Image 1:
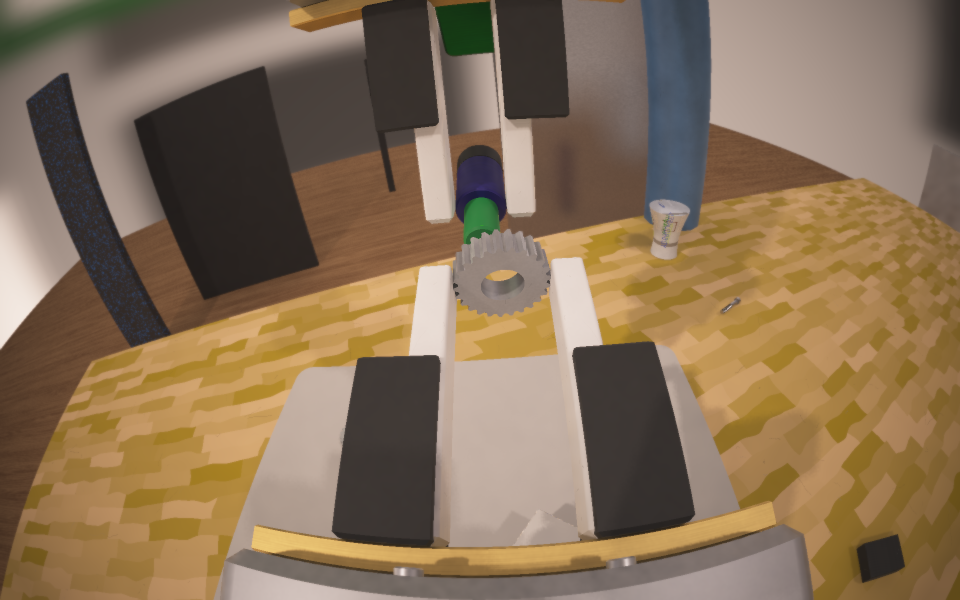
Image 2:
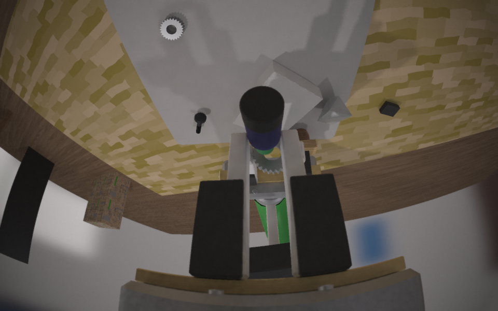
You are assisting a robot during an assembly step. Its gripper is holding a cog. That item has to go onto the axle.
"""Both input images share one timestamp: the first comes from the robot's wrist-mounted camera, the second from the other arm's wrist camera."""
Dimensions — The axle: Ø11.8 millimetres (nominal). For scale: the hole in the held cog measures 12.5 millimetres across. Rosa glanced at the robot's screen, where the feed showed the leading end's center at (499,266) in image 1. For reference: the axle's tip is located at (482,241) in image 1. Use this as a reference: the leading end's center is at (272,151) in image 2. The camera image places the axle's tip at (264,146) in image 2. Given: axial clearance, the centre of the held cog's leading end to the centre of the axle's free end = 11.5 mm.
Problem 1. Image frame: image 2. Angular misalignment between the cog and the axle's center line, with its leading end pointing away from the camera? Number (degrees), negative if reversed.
0

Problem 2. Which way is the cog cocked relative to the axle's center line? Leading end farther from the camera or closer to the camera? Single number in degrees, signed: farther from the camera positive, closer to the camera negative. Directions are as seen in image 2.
0
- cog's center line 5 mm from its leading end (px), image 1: (501,278)
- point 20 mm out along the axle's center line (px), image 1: (483,288)
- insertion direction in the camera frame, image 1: [-0.02, -0.76, 0.65]
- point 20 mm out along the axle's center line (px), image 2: (265,155)
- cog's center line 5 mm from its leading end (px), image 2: (272,154)
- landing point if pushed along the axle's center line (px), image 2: (272,145)
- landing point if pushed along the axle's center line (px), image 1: (497,240)
